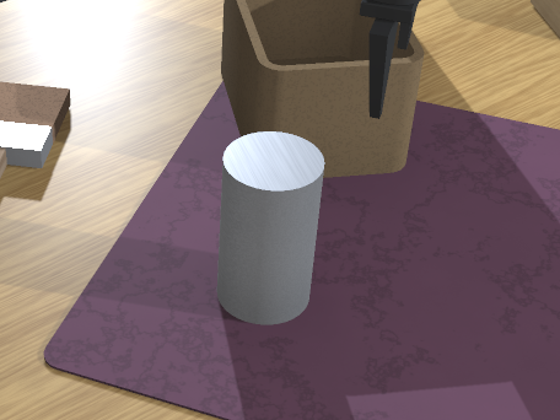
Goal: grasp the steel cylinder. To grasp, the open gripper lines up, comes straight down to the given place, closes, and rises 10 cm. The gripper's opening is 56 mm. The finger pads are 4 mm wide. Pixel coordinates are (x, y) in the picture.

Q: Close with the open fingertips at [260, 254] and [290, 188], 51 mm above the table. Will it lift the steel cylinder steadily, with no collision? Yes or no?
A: Yes
